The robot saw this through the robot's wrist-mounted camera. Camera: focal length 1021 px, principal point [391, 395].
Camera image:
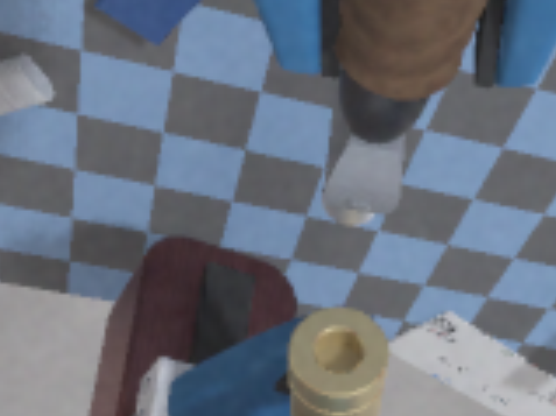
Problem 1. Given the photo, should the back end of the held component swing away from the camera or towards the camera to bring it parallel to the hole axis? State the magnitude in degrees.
6 degrees away
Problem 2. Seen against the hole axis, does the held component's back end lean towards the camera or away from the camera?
Towards
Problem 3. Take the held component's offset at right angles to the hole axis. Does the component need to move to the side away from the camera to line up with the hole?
No
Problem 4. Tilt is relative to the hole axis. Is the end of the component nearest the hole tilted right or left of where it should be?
left
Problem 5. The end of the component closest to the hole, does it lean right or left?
It leans left.
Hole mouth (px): [339, 349]
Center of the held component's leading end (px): [349, 200]
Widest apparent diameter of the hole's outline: 48 px
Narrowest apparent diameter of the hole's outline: 42 px
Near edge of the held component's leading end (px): [347, 226]
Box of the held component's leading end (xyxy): [320, 174, 378, 226]
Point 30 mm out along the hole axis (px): [346, 250]
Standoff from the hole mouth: 38 mm
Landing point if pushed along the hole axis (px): [339, 335]
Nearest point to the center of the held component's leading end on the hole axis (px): [349, 217]
